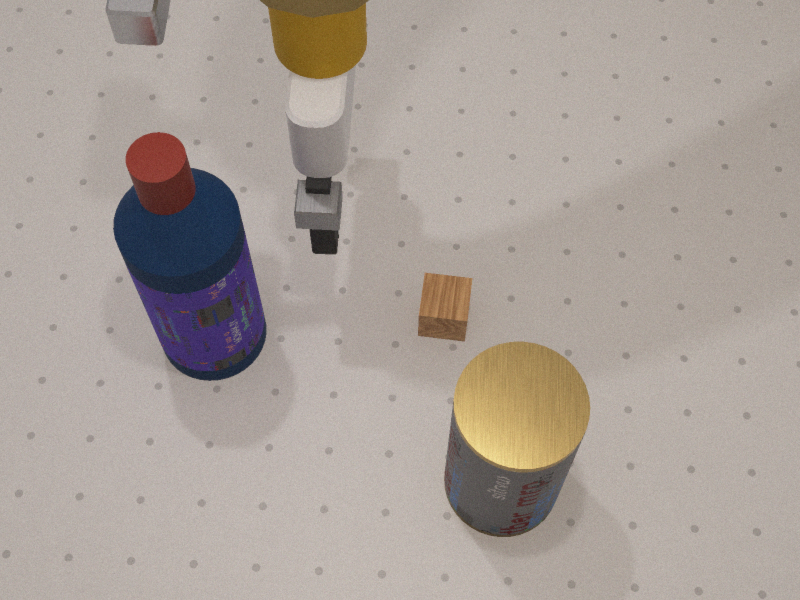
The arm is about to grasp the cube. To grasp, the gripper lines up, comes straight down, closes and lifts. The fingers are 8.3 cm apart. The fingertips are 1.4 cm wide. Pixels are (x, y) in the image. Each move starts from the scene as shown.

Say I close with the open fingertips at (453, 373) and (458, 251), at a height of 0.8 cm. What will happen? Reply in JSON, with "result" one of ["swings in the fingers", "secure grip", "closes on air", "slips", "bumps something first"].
{"result": "secure grip"}

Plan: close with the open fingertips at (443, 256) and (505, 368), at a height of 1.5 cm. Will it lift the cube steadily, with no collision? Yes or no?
No

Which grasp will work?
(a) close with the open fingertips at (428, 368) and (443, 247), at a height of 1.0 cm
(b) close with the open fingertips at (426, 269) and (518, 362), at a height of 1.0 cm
(a)

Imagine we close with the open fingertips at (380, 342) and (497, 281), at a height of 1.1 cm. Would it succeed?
Yes.

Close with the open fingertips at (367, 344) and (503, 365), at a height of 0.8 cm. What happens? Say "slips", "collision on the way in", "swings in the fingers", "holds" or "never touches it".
never touches it

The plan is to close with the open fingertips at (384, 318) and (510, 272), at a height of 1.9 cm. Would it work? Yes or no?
Yes

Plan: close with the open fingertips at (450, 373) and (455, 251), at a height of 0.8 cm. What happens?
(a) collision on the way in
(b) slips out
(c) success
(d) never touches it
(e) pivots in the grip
c

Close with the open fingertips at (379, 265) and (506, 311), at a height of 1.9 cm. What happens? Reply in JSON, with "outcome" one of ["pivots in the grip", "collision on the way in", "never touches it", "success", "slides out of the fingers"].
{"outcome": "success"}
